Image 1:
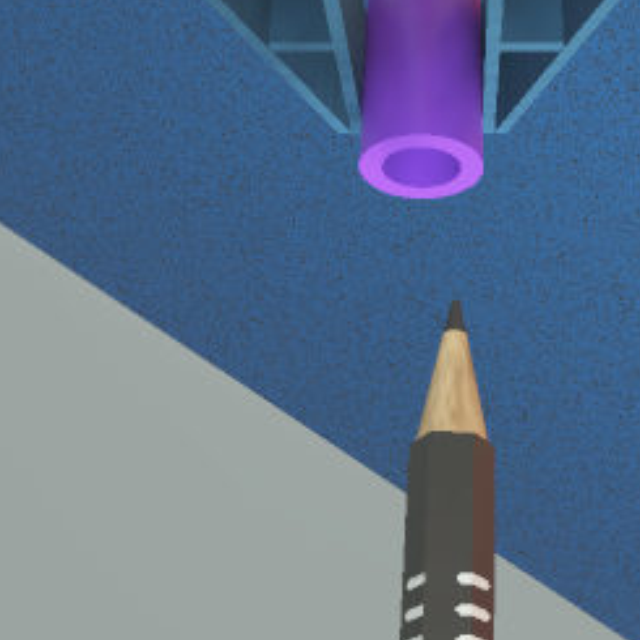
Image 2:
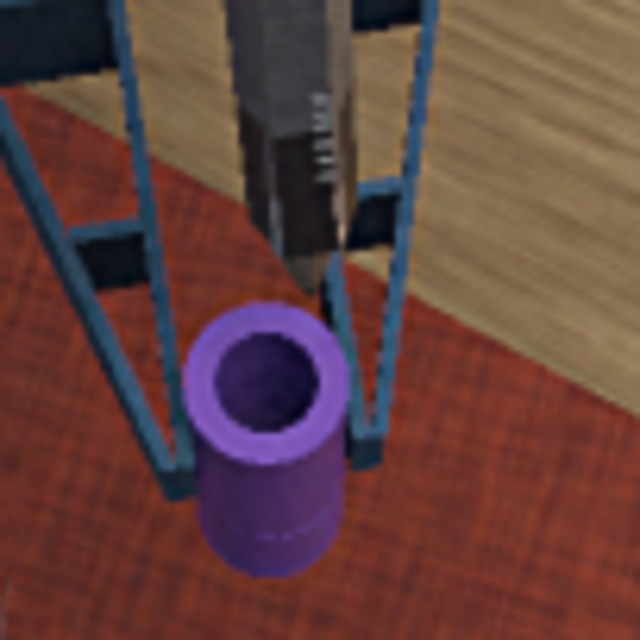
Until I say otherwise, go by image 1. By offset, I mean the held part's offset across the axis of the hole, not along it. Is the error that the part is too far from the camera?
No

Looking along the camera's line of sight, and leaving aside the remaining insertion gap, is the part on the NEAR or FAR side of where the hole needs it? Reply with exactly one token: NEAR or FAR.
NEAR

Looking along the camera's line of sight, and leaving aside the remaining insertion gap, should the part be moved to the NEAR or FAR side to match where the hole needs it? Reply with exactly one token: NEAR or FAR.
FAR

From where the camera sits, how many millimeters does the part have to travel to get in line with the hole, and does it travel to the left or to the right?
4 mm, to the left

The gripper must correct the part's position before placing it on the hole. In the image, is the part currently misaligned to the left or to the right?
To the right

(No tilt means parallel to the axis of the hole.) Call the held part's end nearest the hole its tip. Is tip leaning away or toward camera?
away
